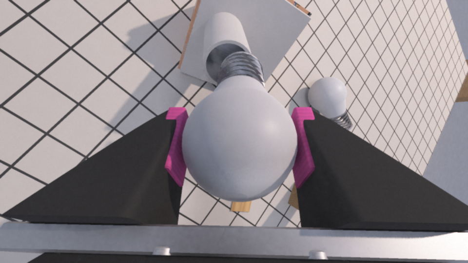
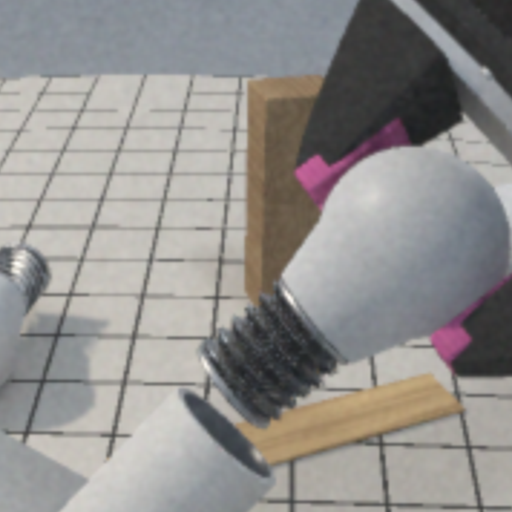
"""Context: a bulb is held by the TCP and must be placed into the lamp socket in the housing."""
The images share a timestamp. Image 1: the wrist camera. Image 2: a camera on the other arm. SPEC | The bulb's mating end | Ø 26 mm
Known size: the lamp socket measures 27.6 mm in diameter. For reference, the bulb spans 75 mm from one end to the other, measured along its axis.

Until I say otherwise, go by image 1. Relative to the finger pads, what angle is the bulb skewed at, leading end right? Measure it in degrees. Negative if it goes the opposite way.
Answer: 1

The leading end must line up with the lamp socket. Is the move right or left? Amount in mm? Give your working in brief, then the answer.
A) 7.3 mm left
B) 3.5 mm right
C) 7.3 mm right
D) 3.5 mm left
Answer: Leading end at [241, 71], lamp socket at [228, 66]
Gap along the axis ≈ 7.9 mm
Pushed straight in, it lands at [239, 65]
Its miss has a component of 11.6 px right
Scale that way ≈ 1.59 px/mm
Offset = 11.6 / 1.59 = 7.3 mm
Answer: A

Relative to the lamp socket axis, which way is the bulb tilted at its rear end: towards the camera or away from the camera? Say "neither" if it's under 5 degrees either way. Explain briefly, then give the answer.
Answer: Leading end at [241, 71]
50 mm back along its center line: [239, 135]
If it were straight, that would be at [254, 135]
The difference has a component of 1.7 px towards the camera
At about 1.54 px/mm, that's 1.7 / 1.54 = 1.1 mm
Its rear end leans asin(1.1 / 50) = 1° that way, so its leading end points away from the camera
Answer: neither
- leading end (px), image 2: [230, 388]
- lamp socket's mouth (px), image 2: [227, 434]
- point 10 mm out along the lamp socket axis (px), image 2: [257, 404]
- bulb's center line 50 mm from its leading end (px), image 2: [401, 253]
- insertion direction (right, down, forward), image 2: [-0.69, 0.69, 0.22]
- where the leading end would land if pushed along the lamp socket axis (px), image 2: [207, 412]
